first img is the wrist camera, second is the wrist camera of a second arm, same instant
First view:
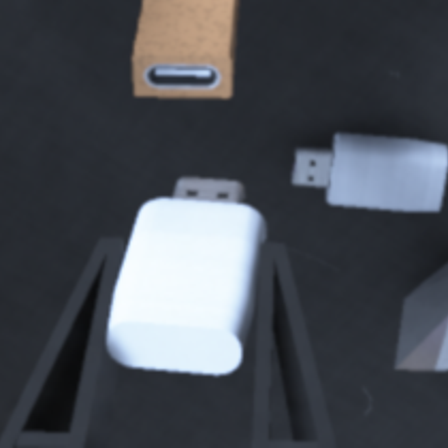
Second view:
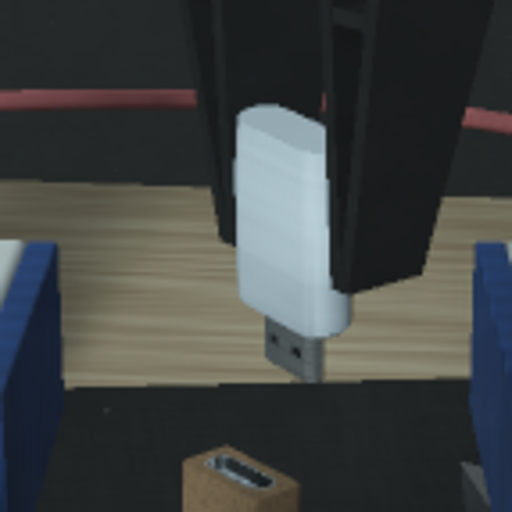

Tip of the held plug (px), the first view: [211, 187]
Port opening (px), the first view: [182, 76]
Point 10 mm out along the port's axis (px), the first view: [175, 128]
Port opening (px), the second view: [240, 472]
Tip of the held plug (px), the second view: [294, 368]
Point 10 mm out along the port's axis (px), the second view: [242, 384]
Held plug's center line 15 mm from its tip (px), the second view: [293, 243]
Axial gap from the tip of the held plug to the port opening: 8 mm
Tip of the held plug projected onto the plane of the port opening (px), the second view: [292, 434]
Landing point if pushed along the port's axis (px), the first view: [214, 145]

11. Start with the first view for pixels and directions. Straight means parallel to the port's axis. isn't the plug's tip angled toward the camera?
no

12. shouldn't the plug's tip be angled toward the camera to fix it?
yes

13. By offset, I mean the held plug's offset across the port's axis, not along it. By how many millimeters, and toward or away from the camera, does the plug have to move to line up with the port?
10 mm toward the camera.

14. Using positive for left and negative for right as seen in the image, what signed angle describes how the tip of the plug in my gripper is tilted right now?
-4.9°

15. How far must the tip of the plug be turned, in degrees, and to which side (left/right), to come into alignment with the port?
4.9 degrees, left

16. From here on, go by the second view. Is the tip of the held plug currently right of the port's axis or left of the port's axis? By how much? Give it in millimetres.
5 mm right

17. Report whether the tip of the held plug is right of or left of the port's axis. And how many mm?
5 mm right
